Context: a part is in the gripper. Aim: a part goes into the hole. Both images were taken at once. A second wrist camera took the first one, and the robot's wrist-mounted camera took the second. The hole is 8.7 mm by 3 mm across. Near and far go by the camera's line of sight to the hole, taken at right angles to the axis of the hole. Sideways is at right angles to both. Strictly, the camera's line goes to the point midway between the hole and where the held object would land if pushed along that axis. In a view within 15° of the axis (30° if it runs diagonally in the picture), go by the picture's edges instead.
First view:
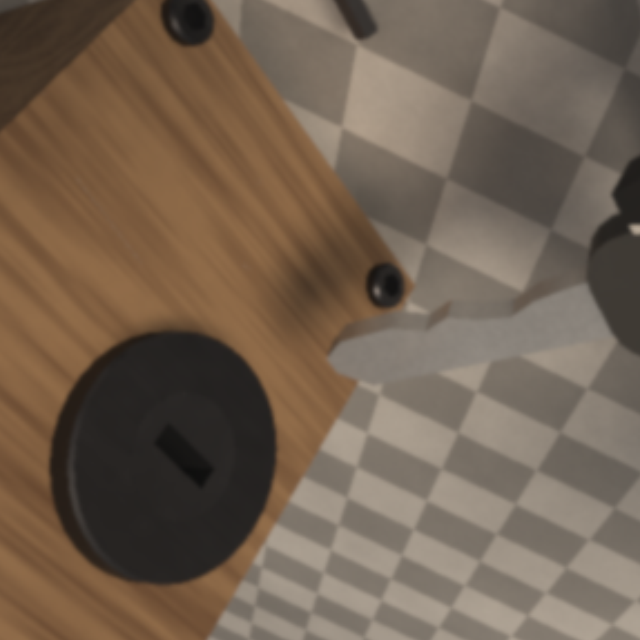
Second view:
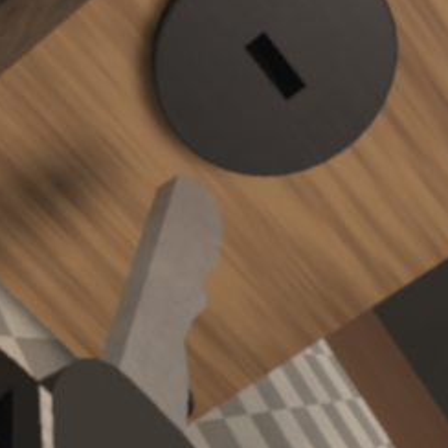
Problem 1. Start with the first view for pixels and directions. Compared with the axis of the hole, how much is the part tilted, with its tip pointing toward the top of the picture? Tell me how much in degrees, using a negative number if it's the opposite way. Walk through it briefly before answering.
Tip at [335, 357]
30 mm back along its center line: [576, 305]
If it were straight, that would be at [553, 350]
The difference has a component of 49.1 px toward the top of the picture
At about 9.63 px/mm, that's 49.1 / 9.63 = 5.1 mm
Its back end leans asin(5.1 / 30) = 10° that way, so its tip points toward the bottom of the picture
Answer: -10

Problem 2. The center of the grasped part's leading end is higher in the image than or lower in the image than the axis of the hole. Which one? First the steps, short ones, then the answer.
Tip at [335, 357], hole at [184, 456]
Gap along the axis ≈ 15.1 mm
Pushed straight in, it lands at [244, 359]
Its miss has a component of 96.6 px toward the top of the picture
Scale that way ≈ 8.49 px/mm
Offset = 96.6 / 8.49 = 11.4 mm
Answer: higher

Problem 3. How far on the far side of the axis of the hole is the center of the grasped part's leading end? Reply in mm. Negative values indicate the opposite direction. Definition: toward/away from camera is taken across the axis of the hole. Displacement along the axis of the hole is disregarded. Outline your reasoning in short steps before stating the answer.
The first view: tip at [335, 357], hole at [184, 456]
The second view: tip at [197, 194], hole at [275, 66]
Let g be the gap along the axis, d the offset away from the first view's camera, and s the offset downward in the first view
s ≈ -11.4 mm
In the first view it looks 15.4 mm out along the axis: 0.63 g + 0.78 d + 0.05 s = 15.4
In the second view it looks 7.6 mm out along the axis: 0.35 g - 0.65 d - 0.67 s = 7.6
Solving: g = 15.2 mm, d = 8.2 mm
Answer: +8.2

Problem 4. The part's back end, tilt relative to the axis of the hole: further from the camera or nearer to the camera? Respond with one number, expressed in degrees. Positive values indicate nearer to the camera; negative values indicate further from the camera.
-12
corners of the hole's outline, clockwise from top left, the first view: [168, 422], [214, 468], [201, 489], [153, 443]
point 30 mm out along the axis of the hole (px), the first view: [382, 463]
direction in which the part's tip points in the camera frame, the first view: [-0.92, 0.20, 0.32]
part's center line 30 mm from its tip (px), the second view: [146, 388]
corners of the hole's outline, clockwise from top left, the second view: [243, 47], [264, 30], [307, 85], [286, 101]
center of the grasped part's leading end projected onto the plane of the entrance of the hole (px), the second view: [184, 142]

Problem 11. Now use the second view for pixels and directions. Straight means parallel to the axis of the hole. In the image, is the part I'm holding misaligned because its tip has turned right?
Yes

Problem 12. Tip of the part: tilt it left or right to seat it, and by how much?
Left by 15°
